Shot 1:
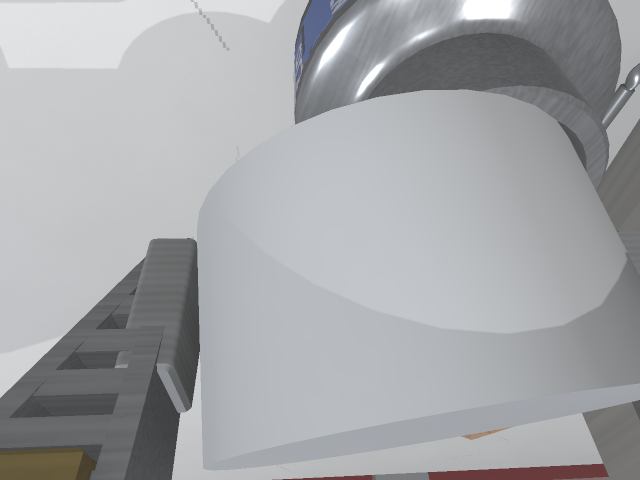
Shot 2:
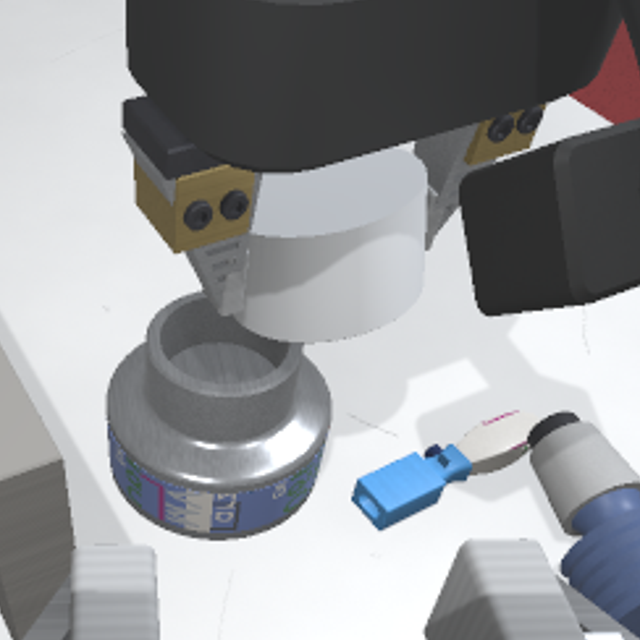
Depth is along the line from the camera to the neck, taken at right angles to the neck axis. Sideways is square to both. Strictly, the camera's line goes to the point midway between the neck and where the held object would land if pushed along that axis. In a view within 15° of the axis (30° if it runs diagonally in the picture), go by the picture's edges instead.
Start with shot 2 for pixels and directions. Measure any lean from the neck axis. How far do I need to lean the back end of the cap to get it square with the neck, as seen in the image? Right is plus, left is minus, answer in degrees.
13°
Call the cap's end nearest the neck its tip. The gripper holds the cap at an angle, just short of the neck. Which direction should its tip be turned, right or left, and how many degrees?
Left, 13 degrees
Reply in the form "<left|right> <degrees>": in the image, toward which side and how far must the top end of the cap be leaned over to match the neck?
right 13
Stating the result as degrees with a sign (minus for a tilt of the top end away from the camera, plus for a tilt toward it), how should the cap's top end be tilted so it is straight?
+7°
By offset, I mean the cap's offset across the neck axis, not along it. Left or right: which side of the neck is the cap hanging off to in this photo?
right
